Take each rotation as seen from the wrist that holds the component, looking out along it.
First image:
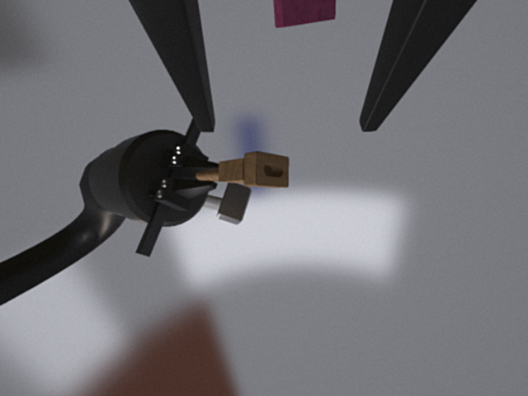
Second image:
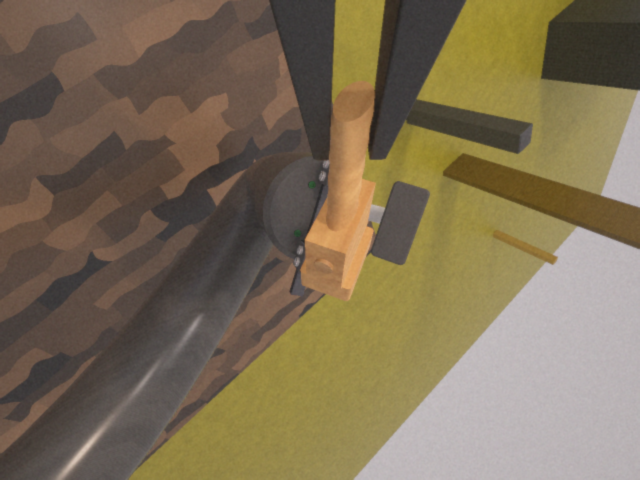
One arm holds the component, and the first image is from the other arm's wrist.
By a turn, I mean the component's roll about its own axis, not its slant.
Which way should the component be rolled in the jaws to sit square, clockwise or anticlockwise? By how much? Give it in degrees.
22 degrees anticlockwise
